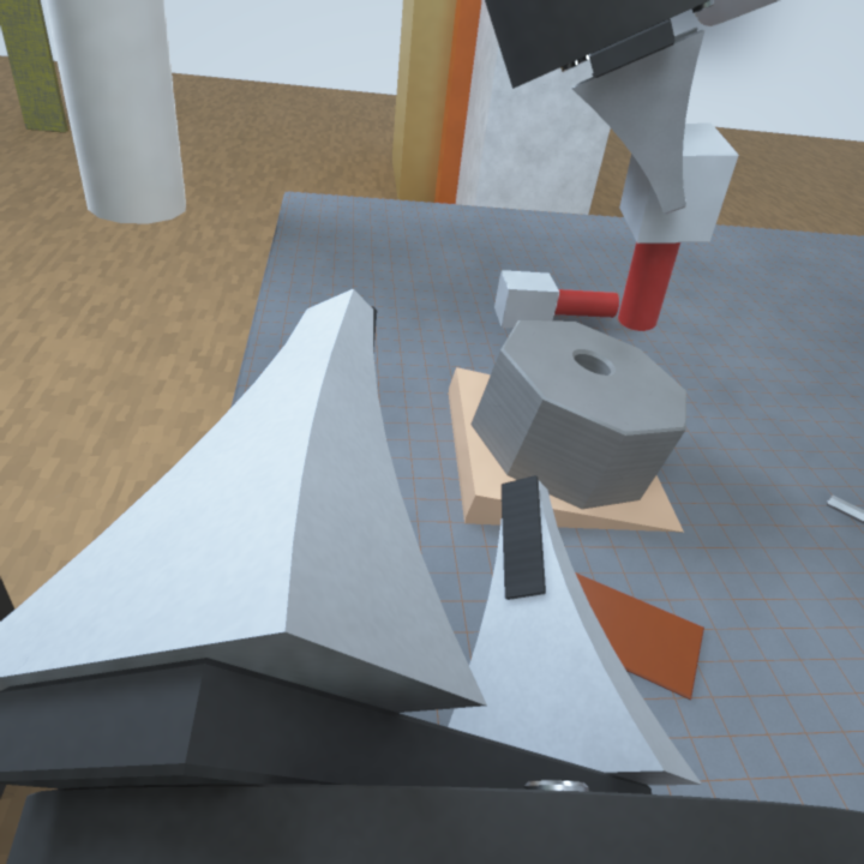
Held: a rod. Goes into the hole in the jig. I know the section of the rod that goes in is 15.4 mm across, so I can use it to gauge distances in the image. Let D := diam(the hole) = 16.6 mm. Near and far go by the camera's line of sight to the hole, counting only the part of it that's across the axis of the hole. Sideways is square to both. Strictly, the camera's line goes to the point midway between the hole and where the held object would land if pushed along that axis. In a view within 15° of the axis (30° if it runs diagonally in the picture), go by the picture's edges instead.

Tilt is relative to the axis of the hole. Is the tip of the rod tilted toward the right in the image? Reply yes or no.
yes
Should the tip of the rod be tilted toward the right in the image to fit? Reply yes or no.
no
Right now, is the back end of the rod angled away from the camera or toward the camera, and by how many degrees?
Toward the camera, 14 degrees
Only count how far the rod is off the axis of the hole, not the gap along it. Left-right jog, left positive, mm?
7.8 mm
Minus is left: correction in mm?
-7.8 mm
